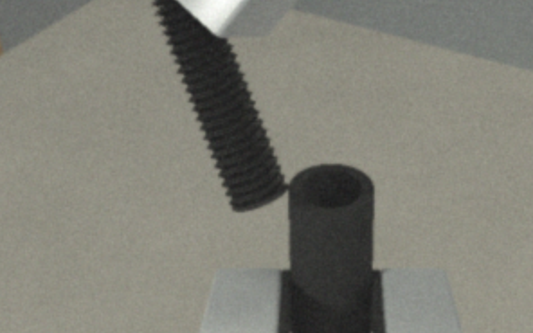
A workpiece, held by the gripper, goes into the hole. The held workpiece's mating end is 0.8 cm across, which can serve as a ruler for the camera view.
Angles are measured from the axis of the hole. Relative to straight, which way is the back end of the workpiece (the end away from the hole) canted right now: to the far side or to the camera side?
Far side
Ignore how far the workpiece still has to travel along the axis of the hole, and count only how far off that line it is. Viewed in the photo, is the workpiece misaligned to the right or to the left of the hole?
Left
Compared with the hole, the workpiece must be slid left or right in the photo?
Right
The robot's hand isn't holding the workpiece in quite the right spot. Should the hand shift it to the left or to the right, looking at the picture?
It should shift it to the right.
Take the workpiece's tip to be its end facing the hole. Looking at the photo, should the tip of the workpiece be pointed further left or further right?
It should be pointed further left.
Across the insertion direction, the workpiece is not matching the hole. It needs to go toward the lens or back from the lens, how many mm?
Back from the lens, 9.1 mm.
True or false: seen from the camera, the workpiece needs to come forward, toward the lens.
False
